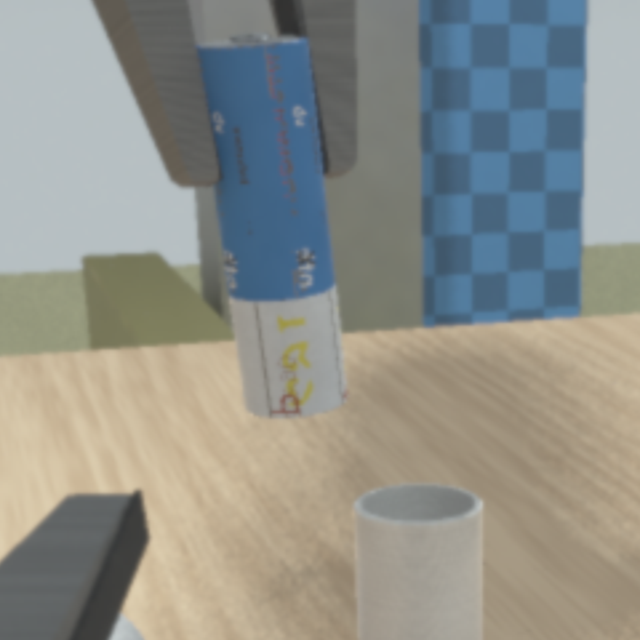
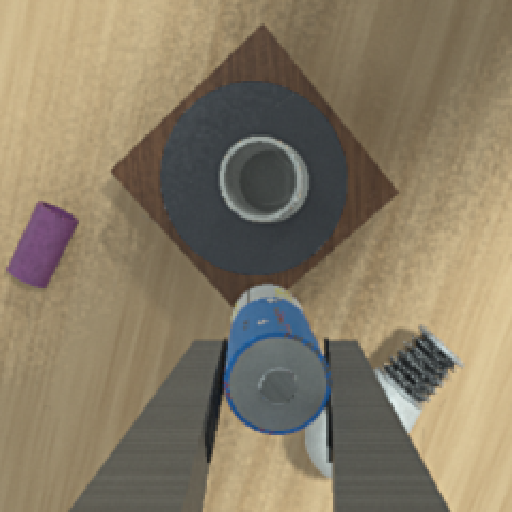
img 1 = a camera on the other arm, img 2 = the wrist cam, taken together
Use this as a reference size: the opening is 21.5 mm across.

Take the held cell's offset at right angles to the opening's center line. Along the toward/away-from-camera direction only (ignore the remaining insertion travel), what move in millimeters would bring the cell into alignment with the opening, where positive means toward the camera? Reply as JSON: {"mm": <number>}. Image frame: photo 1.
{"mm": 32.8}
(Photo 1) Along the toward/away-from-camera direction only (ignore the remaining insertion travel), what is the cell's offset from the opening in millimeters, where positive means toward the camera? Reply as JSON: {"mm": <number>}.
{"mm": -32.8}
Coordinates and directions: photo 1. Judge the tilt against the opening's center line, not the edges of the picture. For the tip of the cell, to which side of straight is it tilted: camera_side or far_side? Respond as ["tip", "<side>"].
["tip", "far_side"]
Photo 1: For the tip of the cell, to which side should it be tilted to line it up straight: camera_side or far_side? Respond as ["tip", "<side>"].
["tip", "camera_side"]
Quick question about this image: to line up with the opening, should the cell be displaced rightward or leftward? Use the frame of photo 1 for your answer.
It should be displaced rightward.
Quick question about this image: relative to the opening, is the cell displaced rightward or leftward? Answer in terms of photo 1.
It's displaced leftward.
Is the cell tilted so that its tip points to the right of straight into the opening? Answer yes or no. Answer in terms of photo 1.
yes
